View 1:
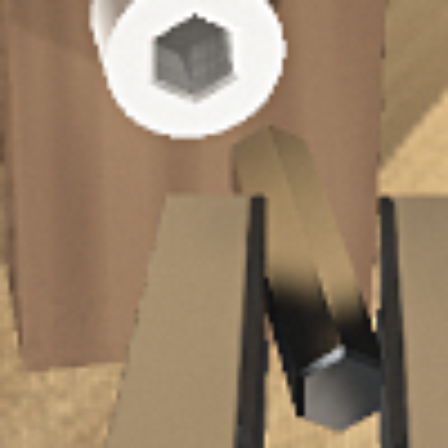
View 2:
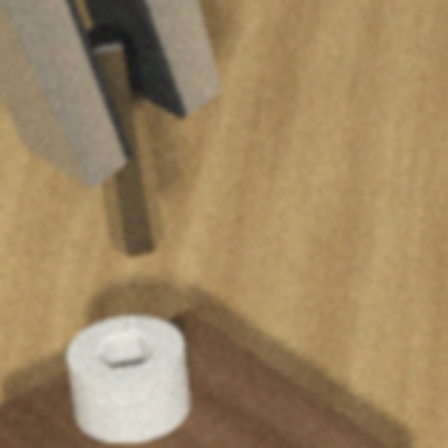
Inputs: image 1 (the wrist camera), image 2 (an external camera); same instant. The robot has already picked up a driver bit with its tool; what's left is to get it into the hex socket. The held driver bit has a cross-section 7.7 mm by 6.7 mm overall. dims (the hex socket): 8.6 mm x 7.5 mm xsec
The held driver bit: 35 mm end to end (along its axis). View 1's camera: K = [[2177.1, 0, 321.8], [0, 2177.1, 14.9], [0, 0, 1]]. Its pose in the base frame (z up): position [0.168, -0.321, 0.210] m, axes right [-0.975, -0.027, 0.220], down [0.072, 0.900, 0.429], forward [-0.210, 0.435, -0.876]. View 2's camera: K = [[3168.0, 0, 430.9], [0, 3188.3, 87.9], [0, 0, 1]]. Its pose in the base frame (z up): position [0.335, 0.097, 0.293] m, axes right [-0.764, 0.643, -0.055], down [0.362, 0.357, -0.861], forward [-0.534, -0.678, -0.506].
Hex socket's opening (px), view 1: [195, 57]
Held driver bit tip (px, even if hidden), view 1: [267, 160]
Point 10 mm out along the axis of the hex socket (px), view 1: [214, 107]
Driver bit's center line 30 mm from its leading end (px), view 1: [331, 358]
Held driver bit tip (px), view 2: [138, 244]
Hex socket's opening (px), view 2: [125, 349]
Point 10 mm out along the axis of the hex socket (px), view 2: [118, 292]
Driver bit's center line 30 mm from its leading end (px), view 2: [109, 63]
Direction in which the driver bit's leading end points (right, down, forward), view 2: [0.08, 0.84, 0.53]
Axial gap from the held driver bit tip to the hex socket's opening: 17.4 mm
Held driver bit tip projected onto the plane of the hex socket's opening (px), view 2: [150, 345]
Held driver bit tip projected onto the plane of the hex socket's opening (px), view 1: [230, 70]

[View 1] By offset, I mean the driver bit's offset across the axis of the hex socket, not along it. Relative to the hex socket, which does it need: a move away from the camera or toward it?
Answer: toward

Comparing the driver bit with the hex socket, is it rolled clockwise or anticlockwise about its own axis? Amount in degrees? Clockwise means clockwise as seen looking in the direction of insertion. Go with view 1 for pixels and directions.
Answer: Anticlockwise, 1°

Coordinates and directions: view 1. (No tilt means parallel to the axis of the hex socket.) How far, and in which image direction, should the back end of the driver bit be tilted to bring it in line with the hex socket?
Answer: 2° to the right

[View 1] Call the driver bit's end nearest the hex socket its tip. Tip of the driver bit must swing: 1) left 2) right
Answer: 1
